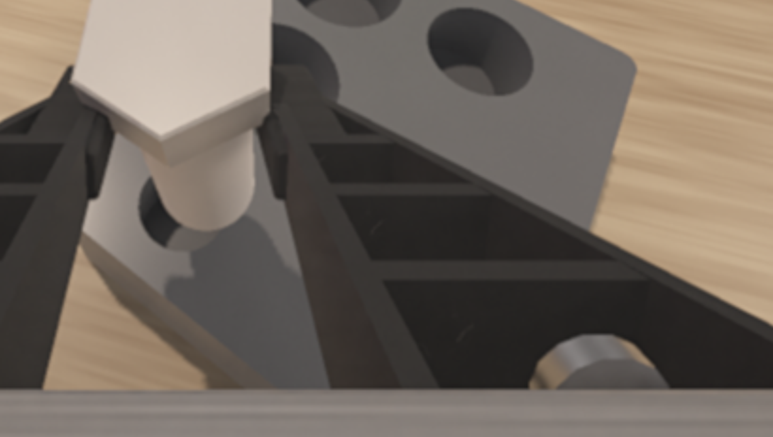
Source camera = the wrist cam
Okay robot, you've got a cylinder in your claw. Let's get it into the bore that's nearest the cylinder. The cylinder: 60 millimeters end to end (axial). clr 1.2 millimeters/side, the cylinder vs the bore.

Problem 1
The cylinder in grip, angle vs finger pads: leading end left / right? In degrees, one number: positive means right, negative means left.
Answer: 6

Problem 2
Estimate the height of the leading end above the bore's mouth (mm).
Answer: 29 mm

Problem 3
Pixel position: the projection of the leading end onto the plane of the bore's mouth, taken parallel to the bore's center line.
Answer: [200, 218]

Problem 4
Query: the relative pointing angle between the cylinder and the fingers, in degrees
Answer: 49°

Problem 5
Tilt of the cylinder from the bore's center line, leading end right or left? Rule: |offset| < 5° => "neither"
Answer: Right

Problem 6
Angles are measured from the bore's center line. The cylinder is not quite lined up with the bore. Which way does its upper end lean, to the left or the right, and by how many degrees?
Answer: To the left, 7°

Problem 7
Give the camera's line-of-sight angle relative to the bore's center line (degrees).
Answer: 17°

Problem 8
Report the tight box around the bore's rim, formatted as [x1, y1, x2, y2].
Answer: [138, 162, 226, 251]

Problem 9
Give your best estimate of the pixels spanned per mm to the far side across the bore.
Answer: 3.8

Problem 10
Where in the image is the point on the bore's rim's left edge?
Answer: [138, 199]

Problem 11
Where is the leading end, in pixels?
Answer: [206, 181]

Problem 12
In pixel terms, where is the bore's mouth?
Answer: [182, 205]

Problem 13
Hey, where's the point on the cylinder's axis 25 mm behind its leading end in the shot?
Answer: [196, 136]

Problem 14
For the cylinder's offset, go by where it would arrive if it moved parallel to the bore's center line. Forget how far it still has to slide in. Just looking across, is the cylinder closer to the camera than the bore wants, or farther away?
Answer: closer

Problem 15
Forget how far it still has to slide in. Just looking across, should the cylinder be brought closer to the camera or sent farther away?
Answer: farther away
